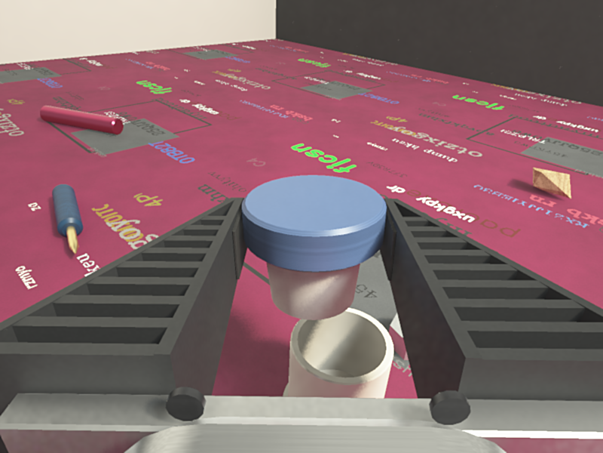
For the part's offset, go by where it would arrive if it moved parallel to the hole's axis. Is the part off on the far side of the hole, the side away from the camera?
Yes
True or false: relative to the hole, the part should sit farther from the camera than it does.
False
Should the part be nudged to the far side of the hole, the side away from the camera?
No
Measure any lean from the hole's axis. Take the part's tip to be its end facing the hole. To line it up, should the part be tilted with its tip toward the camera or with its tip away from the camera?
Tilt it 4° with its tip away from the camera.
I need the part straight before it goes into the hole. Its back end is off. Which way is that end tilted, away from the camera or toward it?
Away from the camera.
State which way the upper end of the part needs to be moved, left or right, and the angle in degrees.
Right, 3 degrees
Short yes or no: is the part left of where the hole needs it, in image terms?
Yes
